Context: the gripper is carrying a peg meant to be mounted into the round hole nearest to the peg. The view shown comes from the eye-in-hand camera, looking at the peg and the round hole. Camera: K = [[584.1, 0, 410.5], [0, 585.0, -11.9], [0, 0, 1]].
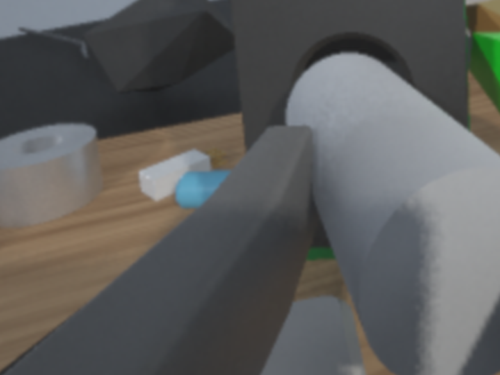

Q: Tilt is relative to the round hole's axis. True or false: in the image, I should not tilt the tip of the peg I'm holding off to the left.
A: True
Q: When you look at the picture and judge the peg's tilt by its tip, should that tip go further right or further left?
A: The tip should go further right.
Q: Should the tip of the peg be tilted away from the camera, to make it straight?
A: No
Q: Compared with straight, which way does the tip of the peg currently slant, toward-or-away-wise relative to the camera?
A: Away from the camera
